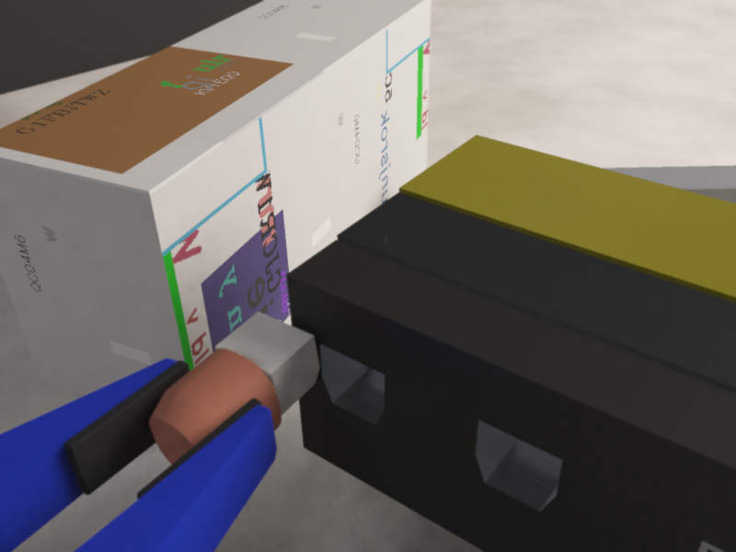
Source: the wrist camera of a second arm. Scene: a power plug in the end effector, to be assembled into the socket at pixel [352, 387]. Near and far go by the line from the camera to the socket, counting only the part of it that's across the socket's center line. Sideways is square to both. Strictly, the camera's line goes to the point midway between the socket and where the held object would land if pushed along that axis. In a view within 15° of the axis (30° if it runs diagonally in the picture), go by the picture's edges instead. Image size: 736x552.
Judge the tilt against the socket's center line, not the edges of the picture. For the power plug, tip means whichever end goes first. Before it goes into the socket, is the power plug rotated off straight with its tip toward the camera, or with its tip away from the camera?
It's rotated with its tip toward the camera.
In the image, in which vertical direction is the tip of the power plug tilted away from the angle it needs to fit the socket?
Up
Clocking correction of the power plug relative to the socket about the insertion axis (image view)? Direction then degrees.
CW 2 deg
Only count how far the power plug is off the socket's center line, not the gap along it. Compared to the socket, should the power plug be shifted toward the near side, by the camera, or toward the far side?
Toward the near side, 7.2 mm.
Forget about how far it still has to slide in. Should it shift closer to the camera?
Yes
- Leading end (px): (291, 348)
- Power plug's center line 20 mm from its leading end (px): (226, 407)
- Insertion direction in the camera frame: [0.60, -0.47, 0.65]
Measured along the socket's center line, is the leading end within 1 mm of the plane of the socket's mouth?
Yes
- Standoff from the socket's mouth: 0.7 mm
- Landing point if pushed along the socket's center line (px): (293, 347)
